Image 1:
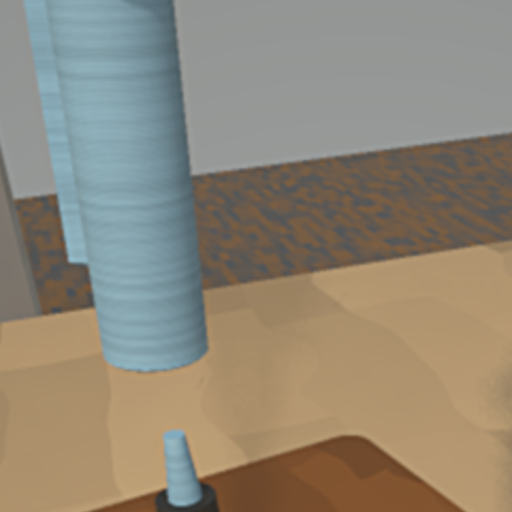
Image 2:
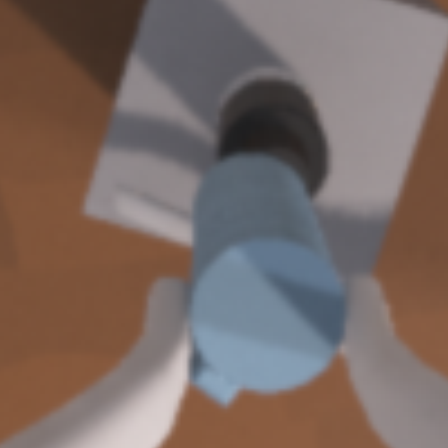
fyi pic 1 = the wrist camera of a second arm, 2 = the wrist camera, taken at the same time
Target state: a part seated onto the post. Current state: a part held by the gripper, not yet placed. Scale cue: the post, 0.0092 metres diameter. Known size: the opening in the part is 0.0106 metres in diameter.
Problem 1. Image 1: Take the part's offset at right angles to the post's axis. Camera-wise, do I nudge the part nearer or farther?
nearer

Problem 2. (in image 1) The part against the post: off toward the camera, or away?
away

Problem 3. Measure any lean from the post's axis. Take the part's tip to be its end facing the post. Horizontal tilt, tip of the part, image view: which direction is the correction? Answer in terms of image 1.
Right

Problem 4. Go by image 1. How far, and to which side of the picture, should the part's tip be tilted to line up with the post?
3° to the right
